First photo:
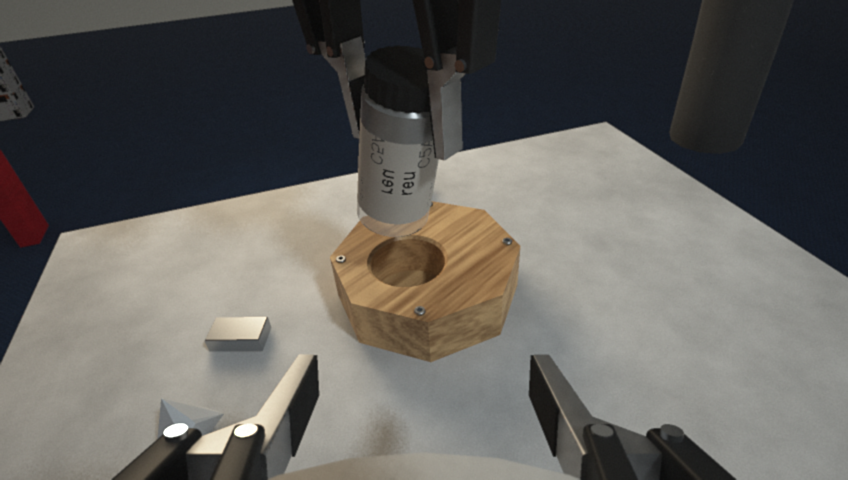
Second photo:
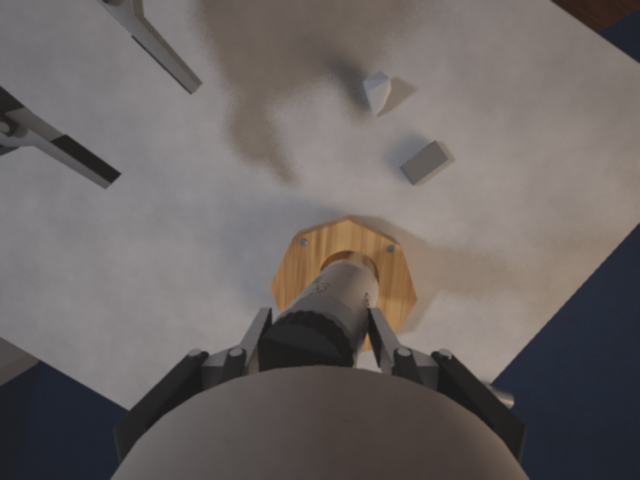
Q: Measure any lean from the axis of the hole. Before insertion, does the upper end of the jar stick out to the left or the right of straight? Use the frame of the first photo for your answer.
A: right
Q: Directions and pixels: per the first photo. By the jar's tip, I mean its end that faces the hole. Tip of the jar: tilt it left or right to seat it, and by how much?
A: Right by 9°
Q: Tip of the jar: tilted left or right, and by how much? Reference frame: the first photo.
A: Left by 9°
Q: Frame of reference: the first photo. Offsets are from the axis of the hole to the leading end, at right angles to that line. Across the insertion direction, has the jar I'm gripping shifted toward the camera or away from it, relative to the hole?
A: It has shifted toward the camera.
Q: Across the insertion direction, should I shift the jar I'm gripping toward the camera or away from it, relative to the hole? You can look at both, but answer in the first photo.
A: I should shift it away from the camera.
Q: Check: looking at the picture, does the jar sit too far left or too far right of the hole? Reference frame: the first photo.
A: Too far left
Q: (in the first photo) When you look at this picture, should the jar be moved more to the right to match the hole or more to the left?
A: right
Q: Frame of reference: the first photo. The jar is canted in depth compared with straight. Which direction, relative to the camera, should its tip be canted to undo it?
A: Toward the camera
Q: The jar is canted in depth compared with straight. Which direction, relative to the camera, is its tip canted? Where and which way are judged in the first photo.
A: Away from the camera
